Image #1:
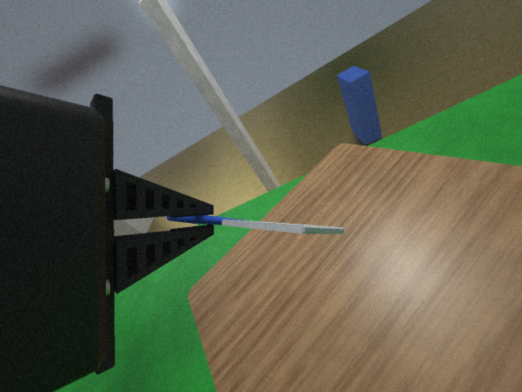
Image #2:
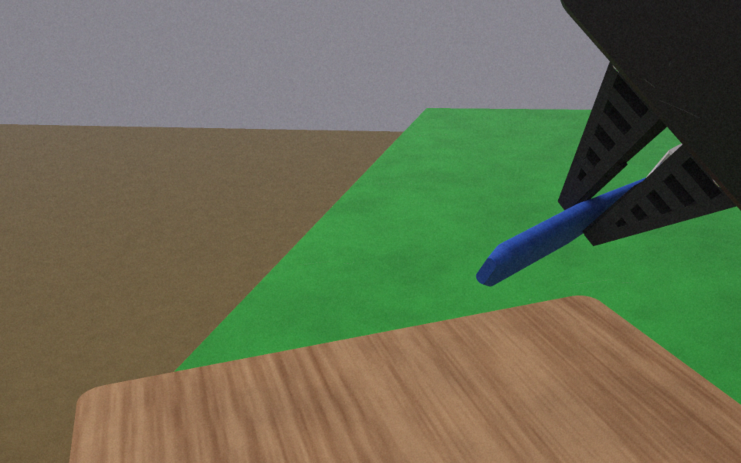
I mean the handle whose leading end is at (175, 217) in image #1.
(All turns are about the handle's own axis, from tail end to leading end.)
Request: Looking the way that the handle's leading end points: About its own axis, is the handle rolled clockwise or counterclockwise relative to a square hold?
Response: Clockwise
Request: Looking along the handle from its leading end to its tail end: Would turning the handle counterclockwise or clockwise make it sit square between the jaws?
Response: Clockwise
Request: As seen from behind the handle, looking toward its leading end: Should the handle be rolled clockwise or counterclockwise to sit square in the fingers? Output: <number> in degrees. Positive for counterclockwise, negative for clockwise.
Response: 8
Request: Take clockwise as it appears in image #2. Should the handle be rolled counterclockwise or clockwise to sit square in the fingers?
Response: Clockwise
